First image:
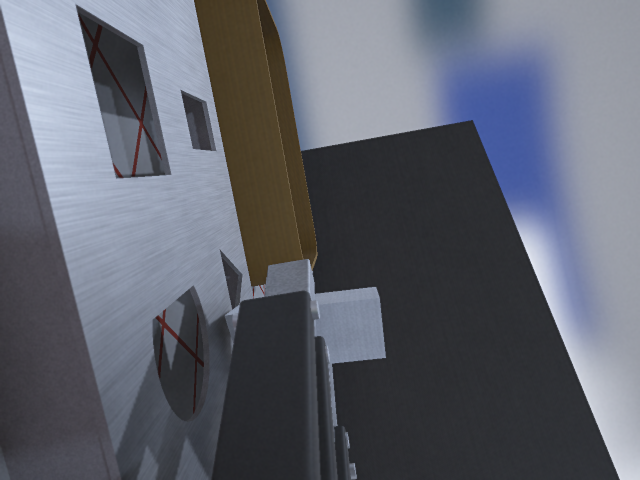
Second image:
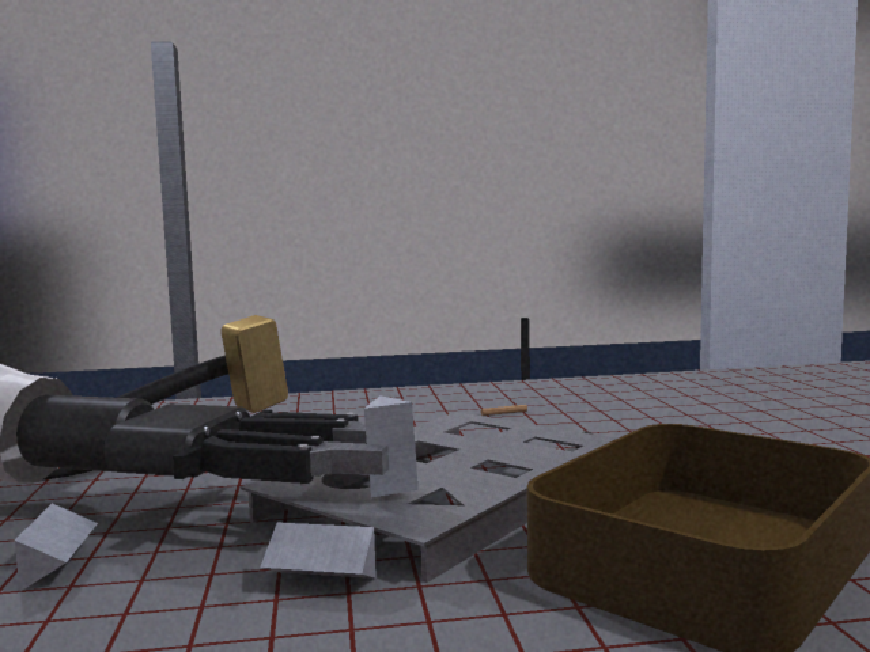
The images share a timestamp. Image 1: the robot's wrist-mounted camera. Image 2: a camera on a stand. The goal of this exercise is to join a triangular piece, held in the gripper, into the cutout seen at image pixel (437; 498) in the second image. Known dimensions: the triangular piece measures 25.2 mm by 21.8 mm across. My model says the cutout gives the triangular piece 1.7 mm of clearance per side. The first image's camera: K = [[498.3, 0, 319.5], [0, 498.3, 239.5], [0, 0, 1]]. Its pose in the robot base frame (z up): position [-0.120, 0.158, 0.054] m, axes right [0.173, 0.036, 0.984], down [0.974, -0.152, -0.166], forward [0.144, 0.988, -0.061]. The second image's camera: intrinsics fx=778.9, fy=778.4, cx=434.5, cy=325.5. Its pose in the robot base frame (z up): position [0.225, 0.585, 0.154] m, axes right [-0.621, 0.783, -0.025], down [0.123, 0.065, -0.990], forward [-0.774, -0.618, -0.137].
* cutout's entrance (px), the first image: (233, 284)
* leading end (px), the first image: (237, 329)
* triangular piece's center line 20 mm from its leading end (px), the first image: (296, 323)
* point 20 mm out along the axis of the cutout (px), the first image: (285, 276)
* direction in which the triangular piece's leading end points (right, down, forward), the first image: [-0.99, 0.12, 0.07]
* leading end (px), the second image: (392, 489)
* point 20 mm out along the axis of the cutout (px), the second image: (436, 462)
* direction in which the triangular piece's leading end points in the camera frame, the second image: [0.07, 0.99, 0.16]
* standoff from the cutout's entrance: 3.9 mm
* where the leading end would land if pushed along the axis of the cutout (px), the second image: (392, 496)
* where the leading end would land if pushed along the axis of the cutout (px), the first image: (225, 331)
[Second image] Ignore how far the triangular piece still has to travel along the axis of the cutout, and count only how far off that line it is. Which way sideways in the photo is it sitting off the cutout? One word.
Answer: left
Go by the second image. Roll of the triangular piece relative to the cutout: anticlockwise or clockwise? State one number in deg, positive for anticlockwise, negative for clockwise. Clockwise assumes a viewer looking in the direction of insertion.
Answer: +23
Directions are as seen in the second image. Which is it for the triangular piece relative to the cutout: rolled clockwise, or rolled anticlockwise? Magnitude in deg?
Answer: anticlockwise, 23 degrees
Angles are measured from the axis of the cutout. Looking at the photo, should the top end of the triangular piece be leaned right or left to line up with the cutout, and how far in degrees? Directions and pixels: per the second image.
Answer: Right, 2°
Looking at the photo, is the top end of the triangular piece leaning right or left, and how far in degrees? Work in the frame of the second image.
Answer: Left, 2°
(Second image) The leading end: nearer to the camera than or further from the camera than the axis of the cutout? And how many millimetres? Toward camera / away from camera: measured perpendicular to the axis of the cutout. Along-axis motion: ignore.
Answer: further, 6.5 mm
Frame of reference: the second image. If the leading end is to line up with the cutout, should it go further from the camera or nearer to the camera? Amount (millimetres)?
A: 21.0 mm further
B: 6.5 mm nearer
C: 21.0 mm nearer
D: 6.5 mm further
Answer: B
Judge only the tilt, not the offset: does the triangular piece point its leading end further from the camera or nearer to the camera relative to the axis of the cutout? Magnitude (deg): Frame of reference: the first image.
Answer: 0 degrees
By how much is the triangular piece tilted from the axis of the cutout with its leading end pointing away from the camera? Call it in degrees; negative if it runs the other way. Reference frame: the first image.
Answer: 0
